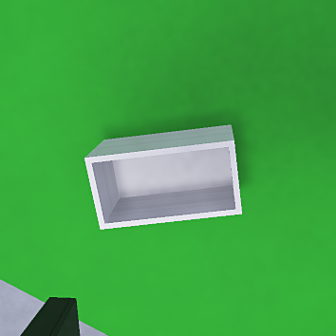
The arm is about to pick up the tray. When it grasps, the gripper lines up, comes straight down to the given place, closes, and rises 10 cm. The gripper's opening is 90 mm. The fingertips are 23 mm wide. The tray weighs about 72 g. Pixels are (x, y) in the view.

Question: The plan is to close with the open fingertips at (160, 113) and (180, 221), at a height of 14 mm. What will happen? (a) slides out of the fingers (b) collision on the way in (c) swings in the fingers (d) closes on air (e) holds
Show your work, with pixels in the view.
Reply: Way in: clear.
The fingers overlap it by 42 mm from their tips.
Width at the pads: 54 mm
Once gripped, the pads press on it head-on.
Weight: about 72 g
Center of mass: (169, 172), 1 mm horizontally from the middle of where it's gripped
The pads can hold that.
Answer: e
